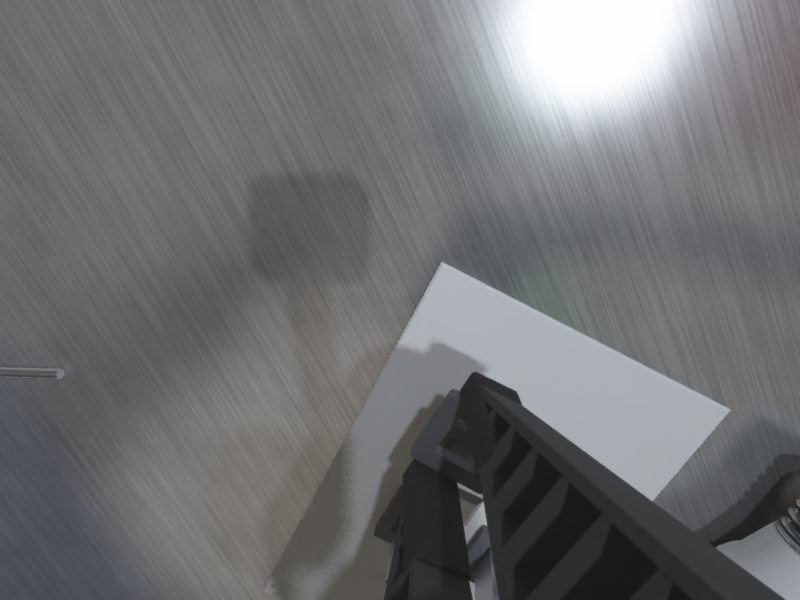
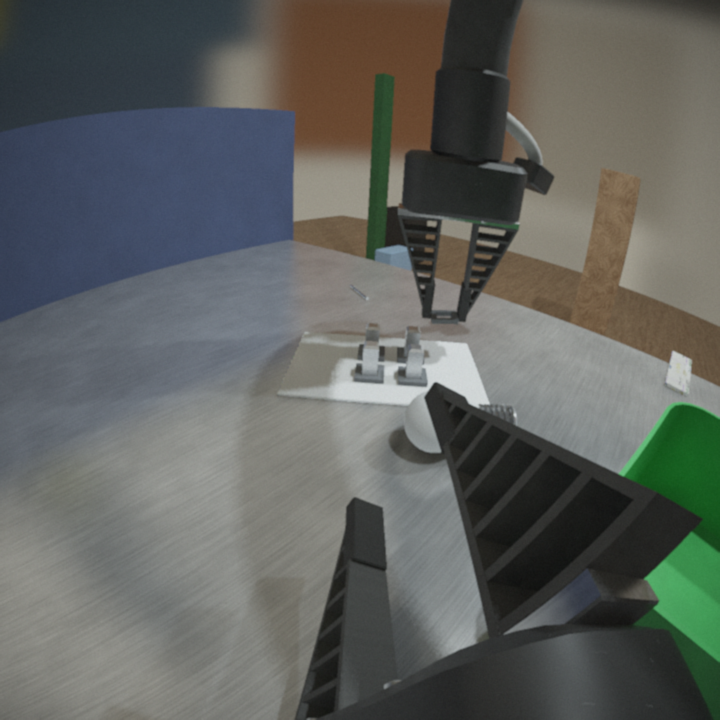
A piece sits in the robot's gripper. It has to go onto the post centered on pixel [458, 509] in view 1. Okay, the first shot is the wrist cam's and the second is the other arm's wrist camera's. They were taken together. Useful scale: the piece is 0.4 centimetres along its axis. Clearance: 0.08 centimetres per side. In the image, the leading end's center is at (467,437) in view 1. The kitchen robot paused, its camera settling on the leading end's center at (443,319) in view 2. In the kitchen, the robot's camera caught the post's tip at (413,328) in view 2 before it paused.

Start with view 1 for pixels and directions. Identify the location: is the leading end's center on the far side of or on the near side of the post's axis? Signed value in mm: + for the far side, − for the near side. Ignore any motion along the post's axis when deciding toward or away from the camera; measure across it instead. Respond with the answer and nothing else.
-31.0
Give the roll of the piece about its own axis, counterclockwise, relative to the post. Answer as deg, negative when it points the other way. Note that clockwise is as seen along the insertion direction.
-2.2
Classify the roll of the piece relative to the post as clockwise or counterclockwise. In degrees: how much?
2.2 degrees clockwise
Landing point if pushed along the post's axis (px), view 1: (467,426)
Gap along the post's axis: 6.1 mm
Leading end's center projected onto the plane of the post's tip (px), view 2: (442,325)
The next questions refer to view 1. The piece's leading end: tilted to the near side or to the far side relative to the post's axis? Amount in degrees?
3.3 degrees to the near side
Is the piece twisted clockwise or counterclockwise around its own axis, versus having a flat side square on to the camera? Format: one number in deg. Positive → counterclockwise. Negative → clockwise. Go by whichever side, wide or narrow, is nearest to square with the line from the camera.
-27.6
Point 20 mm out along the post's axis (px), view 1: (458,558)
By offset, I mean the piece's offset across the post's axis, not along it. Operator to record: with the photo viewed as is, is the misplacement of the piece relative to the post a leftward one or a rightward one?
Rightward
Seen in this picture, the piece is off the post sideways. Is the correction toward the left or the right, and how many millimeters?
Toward the left, 3.3 mm
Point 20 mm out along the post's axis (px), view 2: (416,307)
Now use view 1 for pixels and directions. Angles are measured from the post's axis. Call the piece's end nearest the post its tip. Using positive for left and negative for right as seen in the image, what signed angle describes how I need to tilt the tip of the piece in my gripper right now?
3.8°
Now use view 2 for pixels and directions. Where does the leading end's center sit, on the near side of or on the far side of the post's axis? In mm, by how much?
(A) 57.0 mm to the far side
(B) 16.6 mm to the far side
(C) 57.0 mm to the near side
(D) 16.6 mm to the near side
B
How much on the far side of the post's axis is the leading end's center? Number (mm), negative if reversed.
16.6
